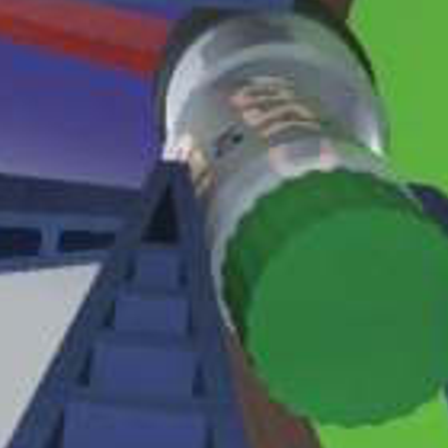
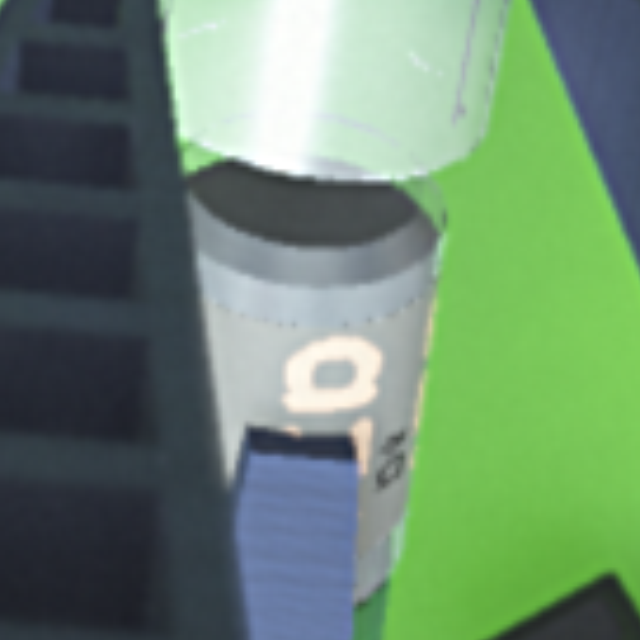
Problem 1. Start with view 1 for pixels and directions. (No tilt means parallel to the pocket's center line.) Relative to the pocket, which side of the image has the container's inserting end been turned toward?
Left

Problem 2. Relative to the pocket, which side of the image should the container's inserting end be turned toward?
Right

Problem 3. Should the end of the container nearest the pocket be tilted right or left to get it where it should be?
right

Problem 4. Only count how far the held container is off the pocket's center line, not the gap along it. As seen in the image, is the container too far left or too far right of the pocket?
Too far left

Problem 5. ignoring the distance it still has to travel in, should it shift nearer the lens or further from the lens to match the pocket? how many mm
further from the lens, 2 mm

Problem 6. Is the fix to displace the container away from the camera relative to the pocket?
Yes
